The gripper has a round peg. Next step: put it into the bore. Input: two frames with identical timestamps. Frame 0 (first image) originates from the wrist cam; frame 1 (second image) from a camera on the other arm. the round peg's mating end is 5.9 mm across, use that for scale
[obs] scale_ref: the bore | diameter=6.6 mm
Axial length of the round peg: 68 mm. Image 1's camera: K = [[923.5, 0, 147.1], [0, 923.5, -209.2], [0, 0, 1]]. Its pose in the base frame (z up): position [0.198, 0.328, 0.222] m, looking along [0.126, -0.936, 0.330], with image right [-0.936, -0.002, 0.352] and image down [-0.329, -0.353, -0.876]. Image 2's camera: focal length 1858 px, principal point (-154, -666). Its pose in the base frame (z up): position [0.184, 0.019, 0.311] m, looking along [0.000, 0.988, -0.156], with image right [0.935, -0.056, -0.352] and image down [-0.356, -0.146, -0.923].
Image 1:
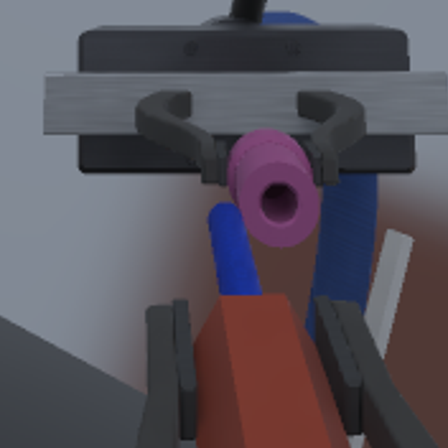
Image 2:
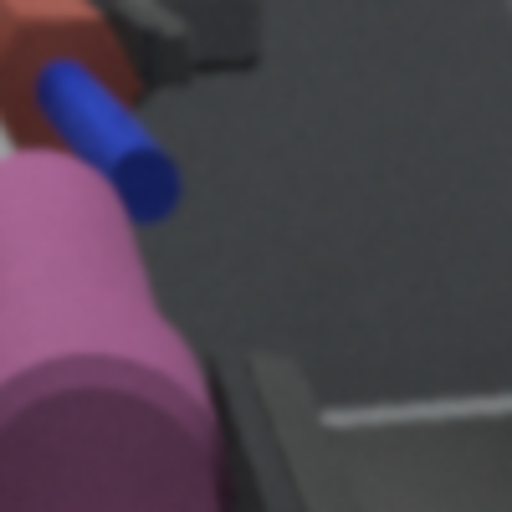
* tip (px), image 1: (225, 219)
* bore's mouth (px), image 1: (279, 204)
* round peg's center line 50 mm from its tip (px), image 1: (266, 413)
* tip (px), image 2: (145, 185)
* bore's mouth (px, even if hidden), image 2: (36, 244)
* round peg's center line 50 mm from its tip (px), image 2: (42, 67)
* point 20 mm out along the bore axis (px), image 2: (13, 131)
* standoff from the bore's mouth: 10 mm
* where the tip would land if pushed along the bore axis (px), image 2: (167, 248)
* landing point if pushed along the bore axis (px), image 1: (223, 205)

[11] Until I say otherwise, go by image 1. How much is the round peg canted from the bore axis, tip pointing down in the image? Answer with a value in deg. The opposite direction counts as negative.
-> -11

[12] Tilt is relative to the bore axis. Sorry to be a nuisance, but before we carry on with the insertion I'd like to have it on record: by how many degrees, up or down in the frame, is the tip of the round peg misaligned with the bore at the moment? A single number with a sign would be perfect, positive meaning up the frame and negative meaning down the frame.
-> +11°

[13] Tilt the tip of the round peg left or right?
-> Right
